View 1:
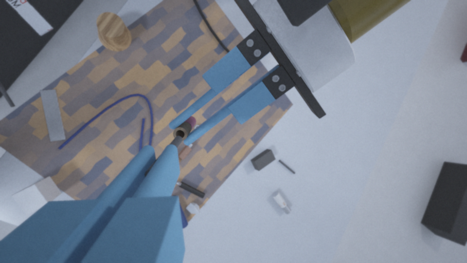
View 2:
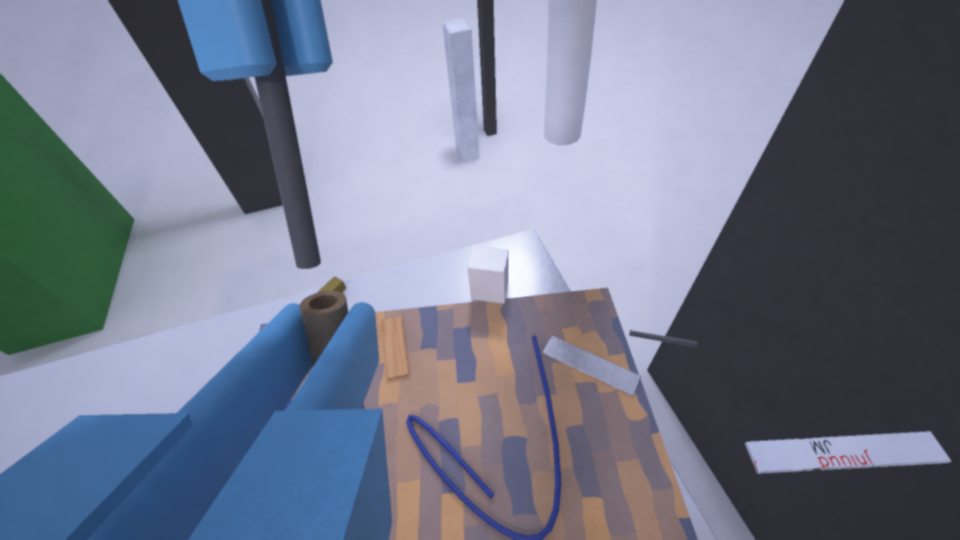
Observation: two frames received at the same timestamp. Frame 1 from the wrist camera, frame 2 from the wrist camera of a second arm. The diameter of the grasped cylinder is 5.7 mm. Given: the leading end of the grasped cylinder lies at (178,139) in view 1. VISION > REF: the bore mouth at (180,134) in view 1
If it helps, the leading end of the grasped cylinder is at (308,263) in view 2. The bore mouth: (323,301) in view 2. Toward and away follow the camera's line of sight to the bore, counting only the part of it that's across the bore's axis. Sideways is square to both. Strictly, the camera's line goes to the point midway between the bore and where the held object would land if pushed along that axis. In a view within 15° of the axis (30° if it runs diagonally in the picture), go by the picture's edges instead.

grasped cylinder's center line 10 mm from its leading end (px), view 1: (175,143)
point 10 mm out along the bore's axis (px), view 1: (177,137)
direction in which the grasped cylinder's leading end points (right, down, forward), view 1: [-0.04, -0.24, 0.97]
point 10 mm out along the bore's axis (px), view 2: (316,266)
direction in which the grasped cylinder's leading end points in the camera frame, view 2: [0.00, 0.89, 0.46]
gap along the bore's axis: 11 mm
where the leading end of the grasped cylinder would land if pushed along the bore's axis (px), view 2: (316,302)
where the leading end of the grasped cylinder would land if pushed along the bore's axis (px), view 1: (181,135)
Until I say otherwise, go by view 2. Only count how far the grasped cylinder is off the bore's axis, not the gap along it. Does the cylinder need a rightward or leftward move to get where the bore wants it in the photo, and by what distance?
Rightward, 2 mm
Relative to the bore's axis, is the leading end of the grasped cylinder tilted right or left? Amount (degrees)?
0°
